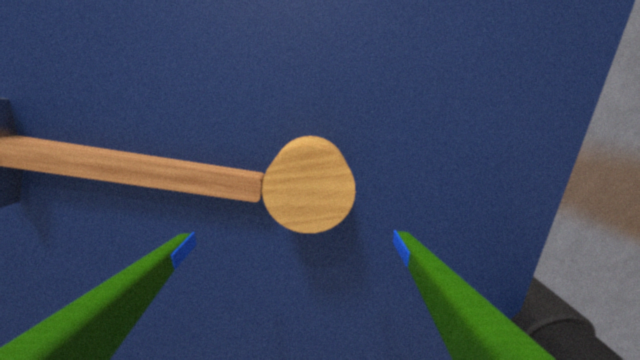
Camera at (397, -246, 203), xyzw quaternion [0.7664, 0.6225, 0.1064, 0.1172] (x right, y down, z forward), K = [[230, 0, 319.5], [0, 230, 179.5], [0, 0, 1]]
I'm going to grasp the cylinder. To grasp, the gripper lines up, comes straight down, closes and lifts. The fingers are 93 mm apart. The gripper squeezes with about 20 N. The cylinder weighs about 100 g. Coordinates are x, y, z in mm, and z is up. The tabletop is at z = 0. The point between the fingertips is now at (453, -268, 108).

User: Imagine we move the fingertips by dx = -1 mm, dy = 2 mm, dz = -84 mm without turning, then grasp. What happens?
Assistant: It's held firmly, and lifts cleanly.

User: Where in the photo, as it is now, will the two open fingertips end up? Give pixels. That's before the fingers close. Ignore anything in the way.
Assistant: (248, 179) and (362, 179)

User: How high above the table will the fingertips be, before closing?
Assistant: 24 mm

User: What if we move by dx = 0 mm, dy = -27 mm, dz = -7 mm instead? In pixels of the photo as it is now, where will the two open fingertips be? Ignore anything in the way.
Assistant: (151, 240) and (336, 238)

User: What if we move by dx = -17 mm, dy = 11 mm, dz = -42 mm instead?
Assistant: (236, 173) and (386, 173)

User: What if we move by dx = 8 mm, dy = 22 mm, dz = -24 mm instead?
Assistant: (258, 220) and (419, 219)

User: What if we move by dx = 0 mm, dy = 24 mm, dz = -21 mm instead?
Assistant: (256, 209) and (424, 207)

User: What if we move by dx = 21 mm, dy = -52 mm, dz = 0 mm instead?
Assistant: (112, 292) and (296, 290)

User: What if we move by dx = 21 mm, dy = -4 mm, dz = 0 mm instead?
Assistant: (203, 276) and (389, 274)

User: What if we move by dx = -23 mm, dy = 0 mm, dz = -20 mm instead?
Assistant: (198, 179) and (376, 178)

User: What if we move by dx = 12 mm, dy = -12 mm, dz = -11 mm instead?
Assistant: (193, 250) and (367, 248)
